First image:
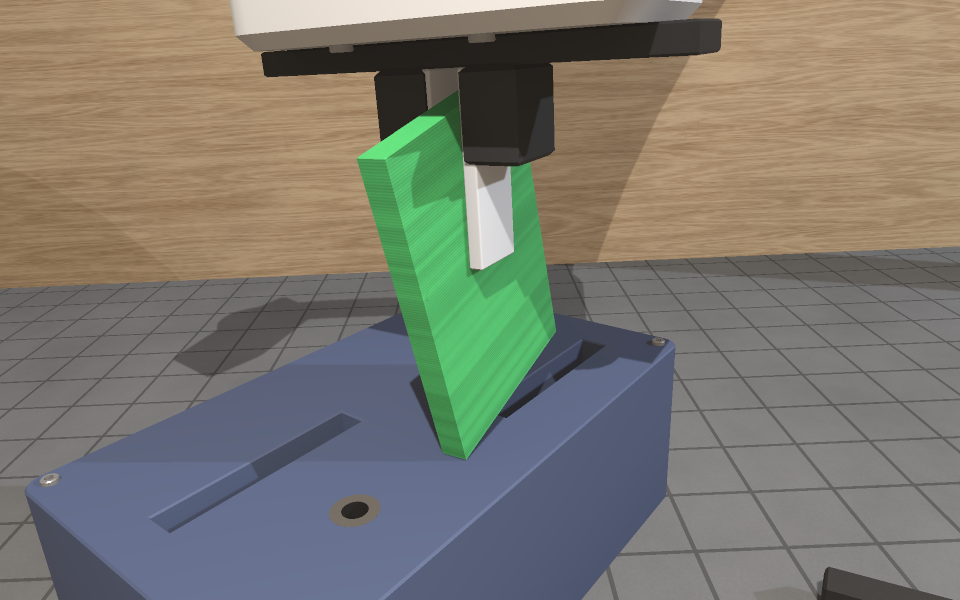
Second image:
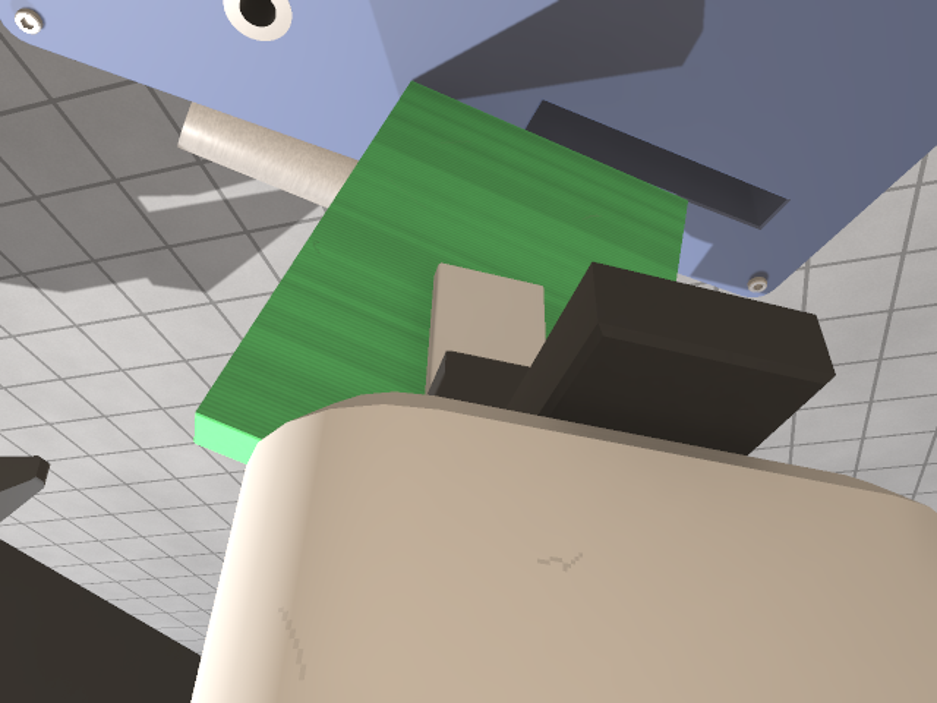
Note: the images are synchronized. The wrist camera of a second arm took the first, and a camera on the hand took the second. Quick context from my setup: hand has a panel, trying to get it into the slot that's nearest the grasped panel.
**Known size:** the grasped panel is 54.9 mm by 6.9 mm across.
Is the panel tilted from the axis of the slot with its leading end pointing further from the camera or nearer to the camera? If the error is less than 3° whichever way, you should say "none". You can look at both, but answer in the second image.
further
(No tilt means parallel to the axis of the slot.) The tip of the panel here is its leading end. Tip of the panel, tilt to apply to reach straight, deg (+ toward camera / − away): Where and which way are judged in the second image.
8.0°
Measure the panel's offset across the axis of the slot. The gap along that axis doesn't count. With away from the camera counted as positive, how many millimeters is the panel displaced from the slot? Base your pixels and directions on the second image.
-13.2 mm
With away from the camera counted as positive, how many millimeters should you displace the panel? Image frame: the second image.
13.2 mm
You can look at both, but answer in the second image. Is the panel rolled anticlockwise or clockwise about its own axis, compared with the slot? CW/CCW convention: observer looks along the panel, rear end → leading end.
anticlockwise
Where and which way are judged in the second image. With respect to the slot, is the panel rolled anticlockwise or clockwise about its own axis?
anticlockwise
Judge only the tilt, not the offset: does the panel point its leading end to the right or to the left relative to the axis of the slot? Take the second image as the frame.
right
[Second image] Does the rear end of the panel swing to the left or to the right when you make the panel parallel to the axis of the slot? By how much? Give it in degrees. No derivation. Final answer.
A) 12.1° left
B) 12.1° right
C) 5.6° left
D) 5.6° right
B
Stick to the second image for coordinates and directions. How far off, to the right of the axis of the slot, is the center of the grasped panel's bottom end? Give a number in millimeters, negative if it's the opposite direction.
-21.2
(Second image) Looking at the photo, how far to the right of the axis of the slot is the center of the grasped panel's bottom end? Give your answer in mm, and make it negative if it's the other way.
-21.2
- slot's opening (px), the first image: (548, 374)
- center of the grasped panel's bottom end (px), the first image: (504, 387)
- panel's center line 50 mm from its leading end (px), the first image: (470, 226)
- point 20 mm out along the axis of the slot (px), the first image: (548, 313)
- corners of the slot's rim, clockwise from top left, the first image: (481, 408), (582, 339), (604, 345), (506, 417)
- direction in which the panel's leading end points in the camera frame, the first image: [0.19, 0.83, 0.52]
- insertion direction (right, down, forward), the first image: [0.04, 0.94, 0.34]
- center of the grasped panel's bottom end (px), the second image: (544, 155)
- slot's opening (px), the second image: (659, 169)
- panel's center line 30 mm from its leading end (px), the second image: (505, 257)
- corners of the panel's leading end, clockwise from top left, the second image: (411, 79), (688, 199), (670, 226), (403, 111)
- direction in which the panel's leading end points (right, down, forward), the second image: [0.27, -0.71, 0.65]
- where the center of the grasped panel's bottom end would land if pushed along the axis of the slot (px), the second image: (543, 131)
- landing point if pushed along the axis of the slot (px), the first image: (505, 409)
